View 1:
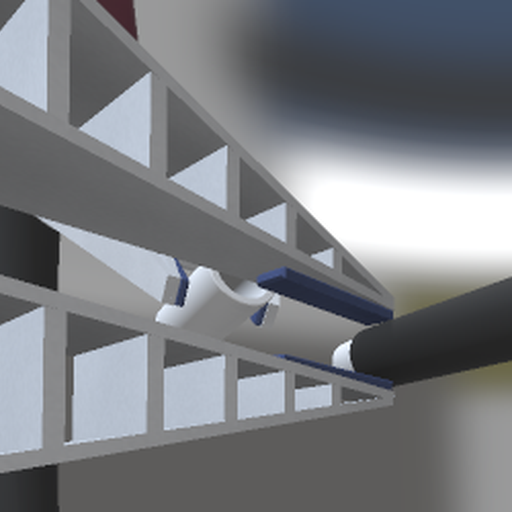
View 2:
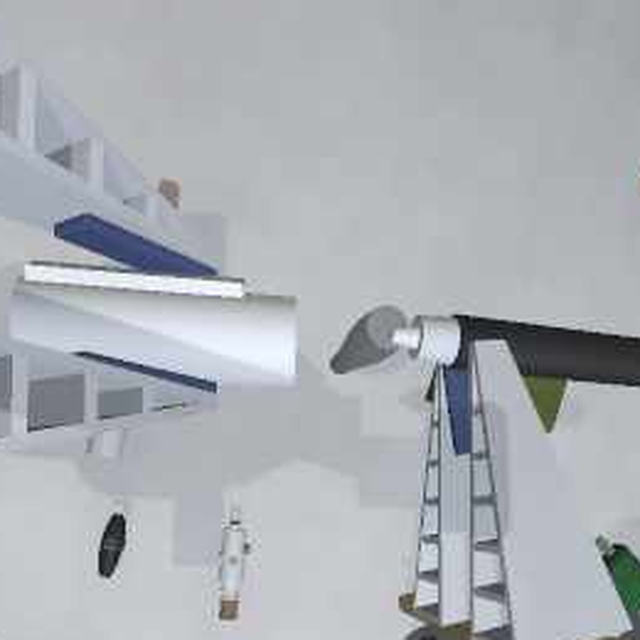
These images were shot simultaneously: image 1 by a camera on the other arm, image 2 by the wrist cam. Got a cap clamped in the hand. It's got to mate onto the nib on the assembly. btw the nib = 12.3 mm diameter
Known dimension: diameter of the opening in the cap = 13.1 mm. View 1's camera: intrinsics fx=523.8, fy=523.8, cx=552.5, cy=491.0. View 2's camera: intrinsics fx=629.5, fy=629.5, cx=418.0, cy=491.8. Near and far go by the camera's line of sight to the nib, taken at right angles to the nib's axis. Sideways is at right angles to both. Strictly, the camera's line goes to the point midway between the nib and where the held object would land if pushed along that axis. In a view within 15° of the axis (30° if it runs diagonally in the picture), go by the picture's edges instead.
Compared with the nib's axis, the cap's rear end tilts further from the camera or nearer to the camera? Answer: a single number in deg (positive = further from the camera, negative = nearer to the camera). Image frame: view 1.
-5
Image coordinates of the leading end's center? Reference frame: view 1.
(244, 274)
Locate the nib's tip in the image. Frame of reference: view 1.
(339, 369)
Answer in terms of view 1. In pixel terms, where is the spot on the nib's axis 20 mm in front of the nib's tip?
(302, 380)
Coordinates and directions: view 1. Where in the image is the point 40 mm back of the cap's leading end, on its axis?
(193, 323)
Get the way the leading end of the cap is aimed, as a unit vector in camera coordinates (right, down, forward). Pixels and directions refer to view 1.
[0.77, -0.14, -0.62]
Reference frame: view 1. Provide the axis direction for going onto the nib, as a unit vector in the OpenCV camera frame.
[0.78, 0.00, -0.63]
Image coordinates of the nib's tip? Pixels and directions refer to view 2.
(391, 334)
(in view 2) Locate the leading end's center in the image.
(294, 343)
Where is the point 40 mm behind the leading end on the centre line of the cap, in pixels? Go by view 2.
(67, 328)
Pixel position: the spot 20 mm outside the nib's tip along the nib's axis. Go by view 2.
(312, 325)
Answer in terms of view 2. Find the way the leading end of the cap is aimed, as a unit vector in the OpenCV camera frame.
[0.97, 0.01, 0.23]
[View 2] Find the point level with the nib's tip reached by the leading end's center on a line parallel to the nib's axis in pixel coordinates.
(433, 357)
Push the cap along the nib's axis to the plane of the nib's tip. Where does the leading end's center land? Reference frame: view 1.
(293, 242)
